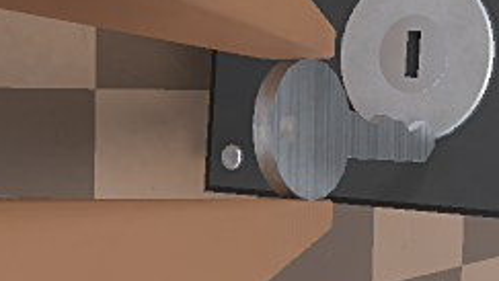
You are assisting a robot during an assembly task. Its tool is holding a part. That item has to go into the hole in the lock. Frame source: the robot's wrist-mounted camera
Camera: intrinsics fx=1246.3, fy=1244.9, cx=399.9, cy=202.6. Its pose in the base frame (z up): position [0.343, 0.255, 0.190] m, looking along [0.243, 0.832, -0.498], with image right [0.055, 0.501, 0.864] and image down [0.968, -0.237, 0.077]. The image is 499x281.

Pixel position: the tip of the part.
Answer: (429, 140)
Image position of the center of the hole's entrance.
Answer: (412, 54)
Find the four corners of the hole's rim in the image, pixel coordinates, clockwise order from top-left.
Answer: (407, 31), (421, 31), (418, 77), (404, 77)
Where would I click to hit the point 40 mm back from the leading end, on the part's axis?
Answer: (289, 128)
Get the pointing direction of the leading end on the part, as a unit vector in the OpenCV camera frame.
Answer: [0.50, 0.00, 0.87]
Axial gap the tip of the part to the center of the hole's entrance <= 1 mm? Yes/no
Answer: Yes
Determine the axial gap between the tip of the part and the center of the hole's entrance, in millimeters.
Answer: 0 mm
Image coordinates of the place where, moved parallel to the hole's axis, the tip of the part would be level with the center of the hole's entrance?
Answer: (429, 140)
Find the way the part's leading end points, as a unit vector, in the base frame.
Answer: [0.24, 0.97, 0.00]
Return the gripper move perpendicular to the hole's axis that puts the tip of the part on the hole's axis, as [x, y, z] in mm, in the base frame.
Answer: [-13.8, 3.4, -4.2]
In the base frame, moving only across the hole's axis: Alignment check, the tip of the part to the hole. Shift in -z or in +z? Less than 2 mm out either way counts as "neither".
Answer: -z
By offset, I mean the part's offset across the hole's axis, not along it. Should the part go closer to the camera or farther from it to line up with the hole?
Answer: Farther
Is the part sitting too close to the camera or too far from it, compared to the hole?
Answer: Too close
